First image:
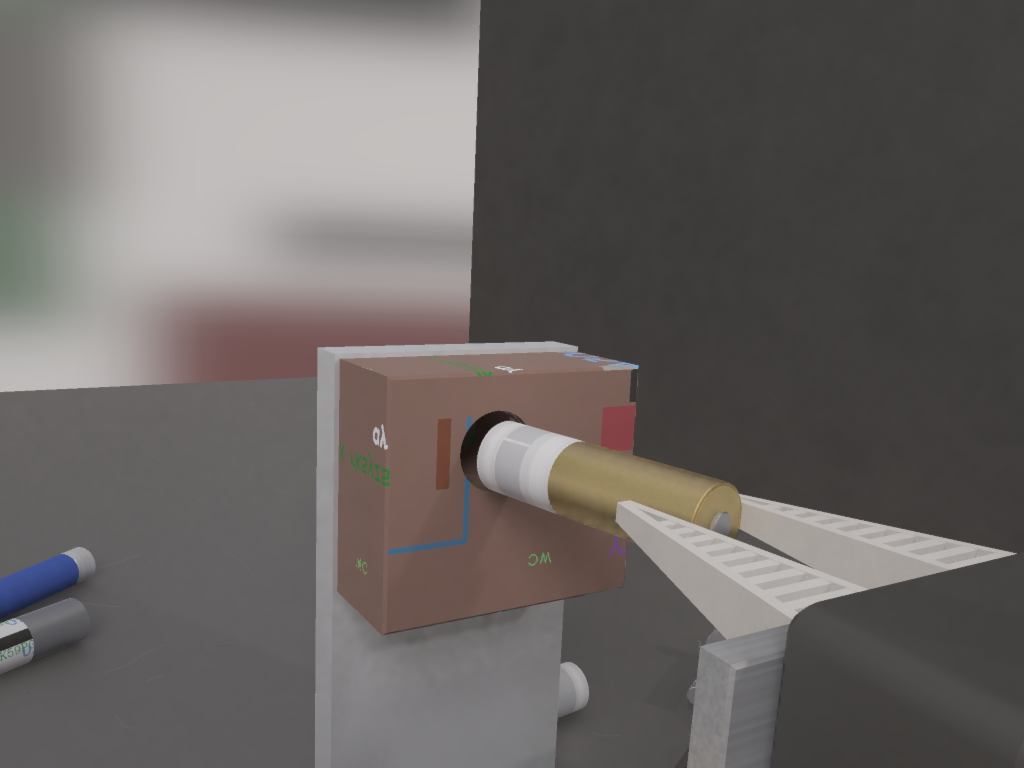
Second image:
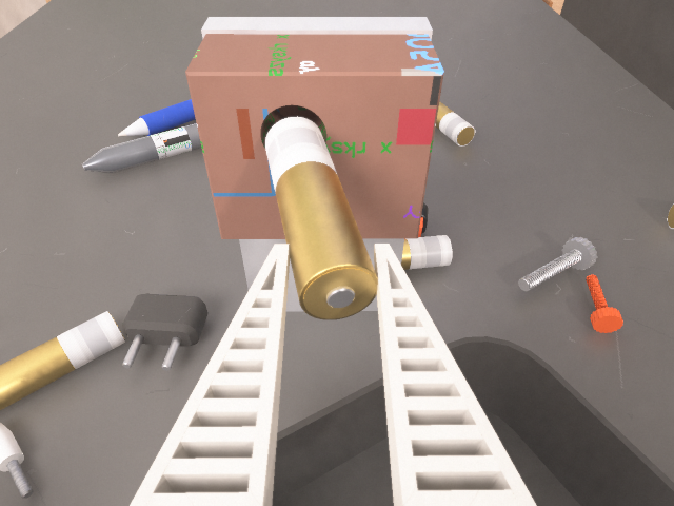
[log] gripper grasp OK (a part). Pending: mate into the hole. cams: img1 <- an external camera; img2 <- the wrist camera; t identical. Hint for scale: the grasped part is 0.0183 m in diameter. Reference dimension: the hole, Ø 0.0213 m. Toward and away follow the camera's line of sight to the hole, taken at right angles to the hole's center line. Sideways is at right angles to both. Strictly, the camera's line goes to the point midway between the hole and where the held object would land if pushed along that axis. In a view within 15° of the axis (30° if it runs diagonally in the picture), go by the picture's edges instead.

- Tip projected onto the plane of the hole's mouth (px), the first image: (497, 453)
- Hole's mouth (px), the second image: (293, 136)
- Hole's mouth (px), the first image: (496, 451)
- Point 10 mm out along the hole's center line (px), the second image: (292, 152)
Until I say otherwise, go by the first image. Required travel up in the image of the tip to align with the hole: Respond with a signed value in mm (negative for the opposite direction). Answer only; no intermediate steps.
0.4
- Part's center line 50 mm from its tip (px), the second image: (326, 249)
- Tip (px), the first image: (503, 456)
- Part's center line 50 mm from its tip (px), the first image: (659, 506)
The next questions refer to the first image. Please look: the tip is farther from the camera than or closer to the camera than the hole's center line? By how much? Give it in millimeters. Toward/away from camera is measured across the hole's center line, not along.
Farther, 0.4 mm
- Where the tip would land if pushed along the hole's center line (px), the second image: (294, 137)
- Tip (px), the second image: (293, 142)
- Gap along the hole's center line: 3.0 mm
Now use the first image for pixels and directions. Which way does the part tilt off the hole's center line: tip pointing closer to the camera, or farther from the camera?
Closer
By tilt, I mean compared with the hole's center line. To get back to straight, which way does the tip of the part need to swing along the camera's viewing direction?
Away from the camera
